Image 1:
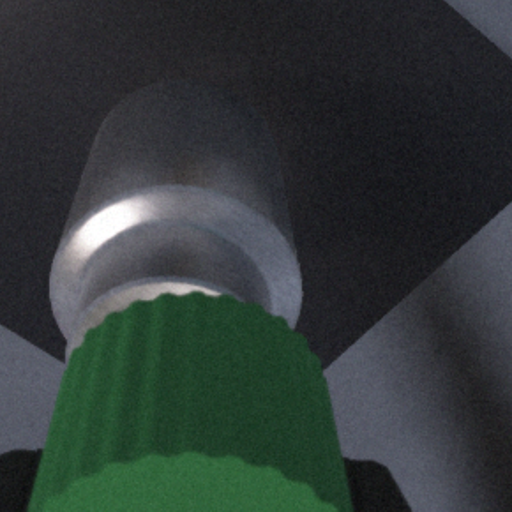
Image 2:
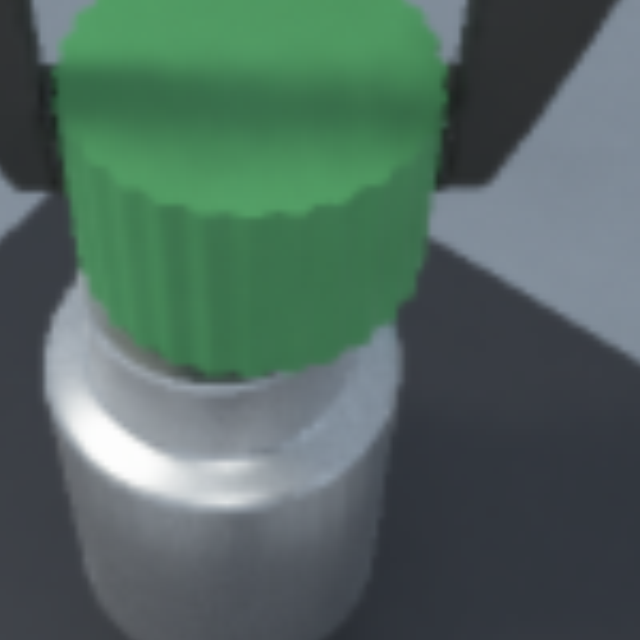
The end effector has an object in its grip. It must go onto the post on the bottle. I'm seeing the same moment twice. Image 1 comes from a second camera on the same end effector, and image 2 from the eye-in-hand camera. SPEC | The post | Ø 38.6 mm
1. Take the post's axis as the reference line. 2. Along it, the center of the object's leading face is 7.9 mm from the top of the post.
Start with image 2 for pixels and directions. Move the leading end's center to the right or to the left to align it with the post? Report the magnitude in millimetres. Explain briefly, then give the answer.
Leading end at (251, 233), post at (218, 271)
Gap along the axis ≈ 7.9 mm
Pushed straight on, it lands at (251, 269)
Its miss has a component of 32.9 px to the right
Scale that way ≈ 7.38 px/mm
Offset = 32.9 / 7.38 = 4.5 mm
Answer: Left, 4.5 mm
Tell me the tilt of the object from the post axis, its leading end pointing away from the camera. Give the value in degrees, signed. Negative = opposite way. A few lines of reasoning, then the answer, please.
If it were straight, the object would be seen about 39° from end-on
It's seen about 39° from end-on
Its back end leans 39 - 39 = 0°
Answer: 0
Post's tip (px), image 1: (170, 367)
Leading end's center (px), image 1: (194, 401)
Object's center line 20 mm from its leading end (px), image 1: (191, 506)
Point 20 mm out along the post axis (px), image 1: (164, 460)
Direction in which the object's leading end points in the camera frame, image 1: [0.01, -0.37, 0.93]
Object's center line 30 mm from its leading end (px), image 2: (250, 73)
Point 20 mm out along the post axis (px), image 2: (215, 175)
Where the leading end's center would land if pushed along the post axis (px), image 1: (195, 367)
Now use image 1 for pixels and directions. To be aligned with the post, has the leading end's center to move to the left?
Yes
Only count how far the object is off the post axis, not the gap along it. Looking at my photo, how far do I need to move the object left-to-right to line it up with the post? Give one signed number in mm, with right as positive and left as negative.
-4.4 mm
